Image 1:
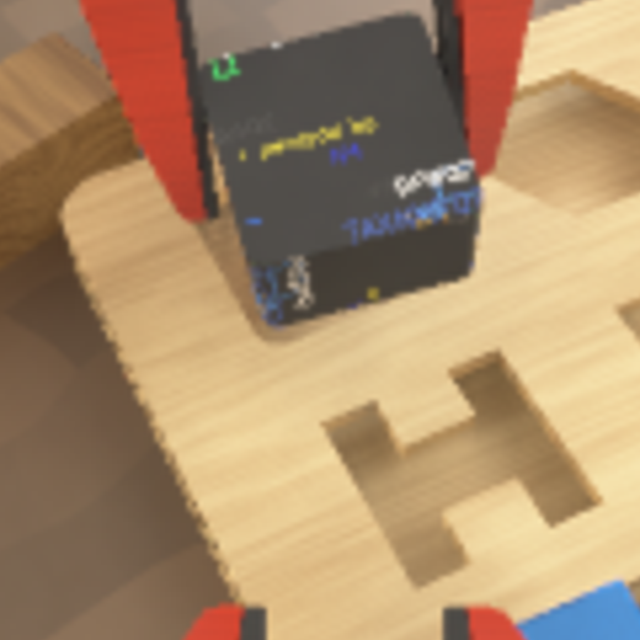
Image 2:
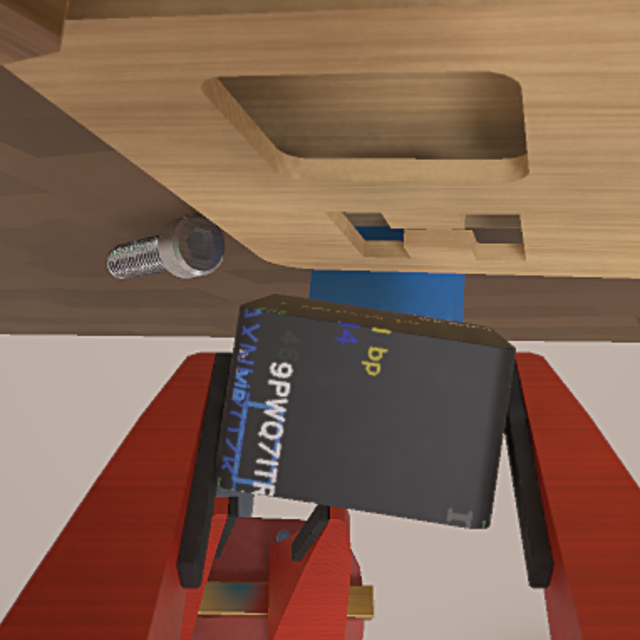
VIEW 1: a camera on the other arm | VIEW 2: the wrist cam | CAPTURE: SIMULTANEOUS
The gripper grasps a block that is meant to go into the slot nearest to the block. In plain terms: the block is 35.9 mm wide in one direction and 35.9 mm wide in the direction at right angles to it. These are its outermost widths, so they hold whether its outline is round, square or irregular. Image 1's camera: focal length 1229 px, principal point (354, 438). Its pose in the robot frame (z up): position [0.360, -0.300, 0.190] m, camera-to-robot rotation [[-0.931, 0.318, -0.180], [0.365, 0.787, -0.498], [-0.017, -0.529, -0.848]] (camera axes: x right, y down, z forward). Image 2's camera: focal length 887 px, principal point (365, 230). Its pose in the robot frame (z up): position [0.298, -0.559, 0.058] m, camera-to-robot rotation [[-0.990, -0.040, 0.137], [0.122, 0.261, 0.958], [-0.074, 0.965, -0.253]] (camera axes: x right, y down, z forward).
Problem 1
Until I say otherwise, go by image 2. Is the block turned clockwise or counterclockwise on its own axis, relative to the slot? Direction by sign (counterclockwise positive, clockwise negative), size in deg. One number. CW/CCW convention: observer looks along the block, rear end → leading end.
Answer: -11
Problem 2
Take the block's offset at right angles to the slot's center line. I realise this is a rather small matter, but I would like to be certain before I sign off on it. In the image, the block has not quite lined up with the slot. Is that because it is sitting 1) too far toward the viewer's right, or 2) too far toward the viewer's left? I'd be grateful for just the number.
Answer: 1
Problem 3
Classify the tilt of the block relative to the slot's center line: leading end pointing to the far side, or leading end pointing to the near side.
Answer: Near side
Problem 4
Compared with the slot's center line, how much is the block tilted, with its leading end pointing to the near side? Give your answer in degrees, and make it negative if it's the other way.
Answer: 13
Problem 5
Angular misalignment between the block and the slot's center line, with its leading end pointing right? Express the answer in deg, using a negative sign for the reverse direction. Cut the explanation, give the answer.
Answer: 4
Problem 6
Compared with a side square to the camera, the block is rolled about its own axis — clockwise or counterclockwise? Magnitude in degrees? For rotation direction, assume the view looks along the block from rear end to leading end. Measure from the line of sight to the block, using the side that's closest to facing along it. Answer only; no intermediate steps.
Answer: 0 deg
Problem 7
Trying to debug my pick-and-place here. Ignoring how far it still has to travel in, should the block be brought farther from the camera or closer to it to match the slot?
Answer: Closer
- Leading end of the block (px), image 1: (343, 208)
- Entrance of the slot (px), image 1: (318, 238)
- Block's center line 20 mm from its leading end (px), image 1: (338, 144)
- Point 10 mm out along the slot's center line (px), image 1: (316, 201)
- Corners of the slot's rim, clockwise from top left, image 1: (182, 203), (365, 136), (461, 273), (265, 352)
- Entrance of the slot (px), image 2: (379, 135)
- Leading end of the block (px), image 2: (379, 317)
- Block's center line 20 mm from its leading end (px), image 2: (358, 454)
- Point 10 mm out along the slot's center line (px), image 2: (374, 206)
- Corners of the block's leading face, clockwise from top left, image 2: (235, 306), (274, 293), (489, 326), (519, 350)
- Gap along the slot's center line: 22.5 mm
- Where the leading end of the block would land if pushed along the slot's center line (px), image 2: (389, 170)
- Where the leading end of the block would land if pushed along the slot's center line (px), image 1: (346, 294)
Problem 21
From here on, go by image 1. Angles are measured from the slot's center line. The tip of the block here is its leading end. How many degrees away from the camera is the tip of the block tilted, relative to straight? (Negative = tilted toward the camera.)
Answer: 14°
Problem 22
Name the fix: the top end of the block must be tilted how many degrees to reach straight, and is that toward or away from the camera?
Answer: 14 degrees away from the camera
